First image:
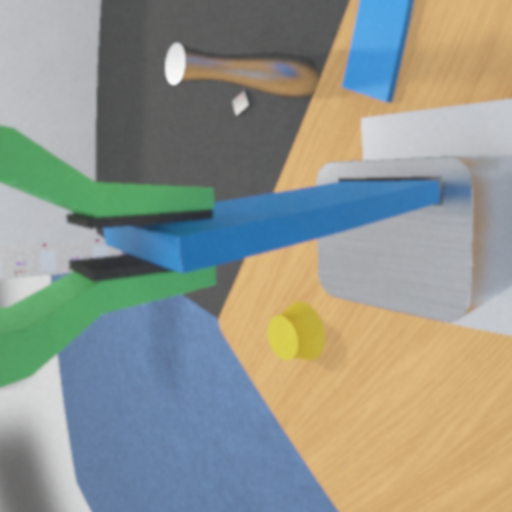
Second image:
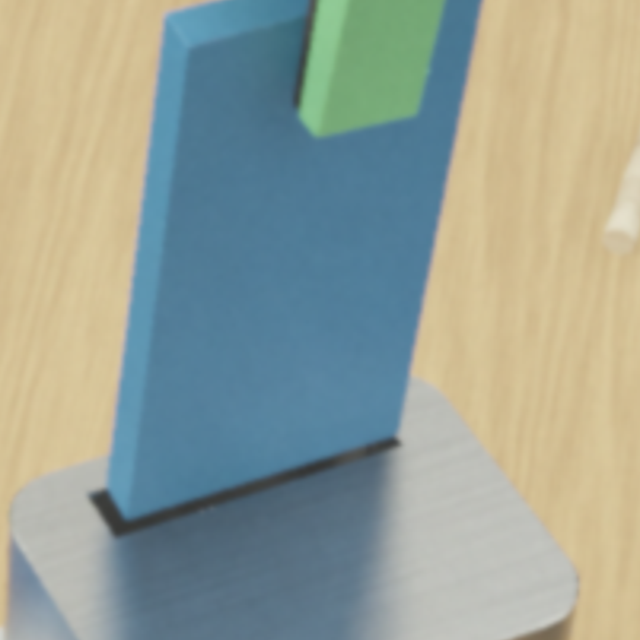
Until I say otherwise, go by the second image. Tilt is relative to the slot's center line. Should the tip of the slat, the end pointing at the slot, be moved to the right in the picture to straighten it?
Yes
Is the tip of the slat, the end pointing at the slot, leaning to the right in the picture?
No
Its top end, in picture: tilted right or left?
right
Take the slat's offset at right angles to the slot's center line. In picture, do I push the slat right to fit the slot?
No
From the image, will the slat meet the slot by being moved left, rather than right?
Yes
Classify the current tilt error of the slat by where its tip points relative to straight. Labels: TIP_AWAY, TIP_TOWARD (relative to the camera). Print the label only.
TIP_AWAY
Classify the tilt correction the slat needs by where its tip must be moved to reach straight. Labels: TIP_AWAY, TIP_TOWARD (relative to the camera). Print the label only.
TIP_TOWARD
